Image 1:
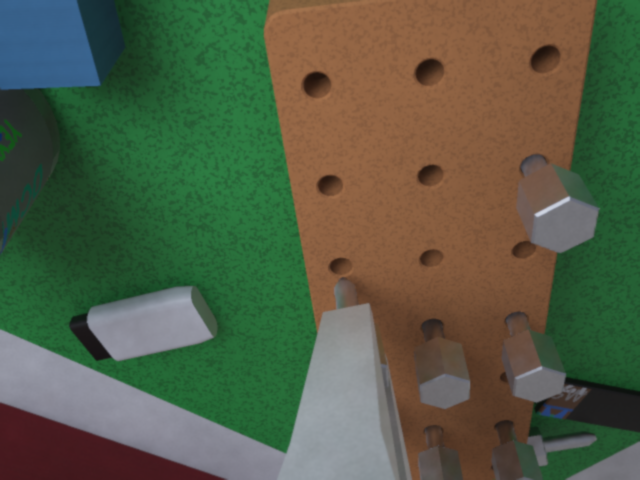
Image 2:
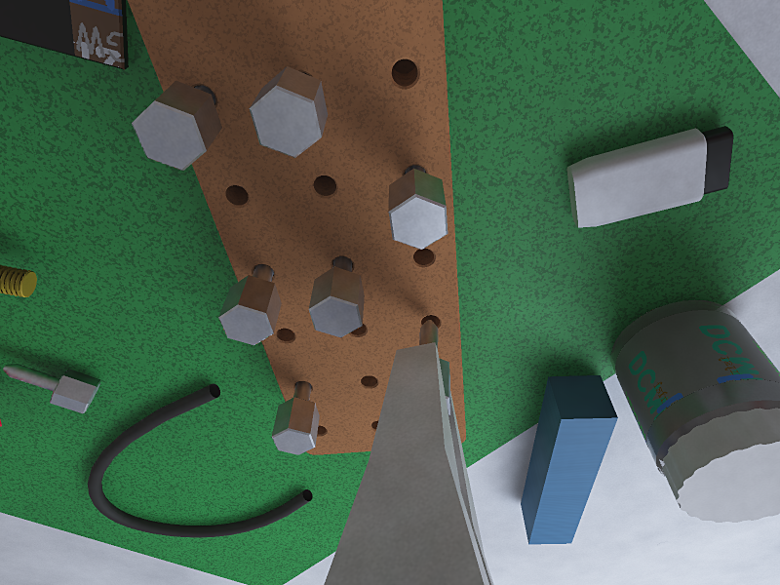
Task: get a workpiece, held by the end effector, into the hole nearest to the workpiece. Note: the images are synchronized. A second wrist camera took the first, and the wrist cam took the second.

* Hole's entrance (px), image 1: [341, 267]
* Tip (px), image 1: [343, 280]
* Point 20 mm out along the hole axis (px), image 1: [343, 318]
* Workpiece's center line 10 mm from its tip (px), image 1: [347, 305]
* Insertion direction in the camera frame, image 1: [0.00, -0.63, 0.78]
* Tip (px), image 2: [429, 322]
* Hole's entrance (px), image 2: [430, 323]
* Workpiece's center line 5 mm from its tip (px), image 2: [429, 332]
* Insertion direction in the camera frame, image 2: [0.00, -0.63, 0.78]
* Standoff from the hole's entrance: 2.6 mm
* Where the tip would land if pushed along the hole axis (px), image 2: [429, 317]
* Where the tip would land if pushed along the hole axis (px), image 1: [343, 274]
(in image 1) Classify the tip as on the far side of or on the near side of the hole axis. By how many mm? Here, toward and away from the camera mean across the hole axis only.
2.5 mm to the far side
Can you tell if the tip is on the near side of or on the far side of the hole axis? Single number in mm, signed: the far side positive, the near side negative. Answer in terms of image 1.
2.5
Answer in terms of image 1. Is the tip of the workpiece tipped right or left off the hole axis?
Left
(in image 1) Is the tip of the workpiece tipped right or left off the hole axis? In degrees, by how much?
5° left
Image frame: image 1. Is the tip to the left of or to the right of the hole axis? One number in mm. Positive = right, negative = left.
0.4
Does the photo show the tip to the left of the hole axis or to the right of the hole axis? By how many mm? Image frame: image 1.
0.4 mm right
